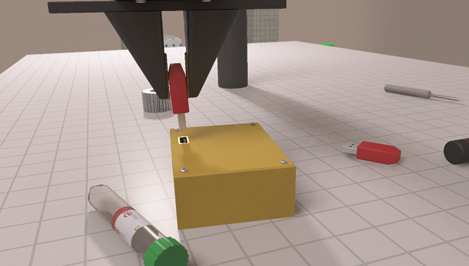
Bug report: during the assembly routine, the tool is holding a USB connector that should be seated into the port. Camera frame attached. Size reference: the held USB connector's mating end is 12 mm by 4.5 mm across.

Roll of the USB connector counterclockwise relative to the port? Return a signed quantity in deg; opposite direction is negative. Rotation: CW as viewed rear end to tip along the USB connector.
0
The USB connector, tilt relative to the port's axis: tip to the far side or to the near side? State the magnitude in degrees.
near side, 1 deg
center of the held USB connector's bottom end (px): (182, 128)
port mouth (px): (183, 140)
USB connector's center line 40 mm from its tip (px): (175, 66)
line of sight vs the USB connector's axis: 73 deg
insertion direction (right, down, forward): [0.02, 0.95, 0.31]
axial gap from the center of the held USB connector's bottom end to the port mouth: 7.6 mm
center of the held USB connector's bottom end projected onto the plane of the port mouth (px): (183, 139)
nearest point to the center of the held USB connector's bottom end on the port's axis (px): (182, 128)
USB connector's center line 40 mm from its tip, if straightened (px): (178, 66)
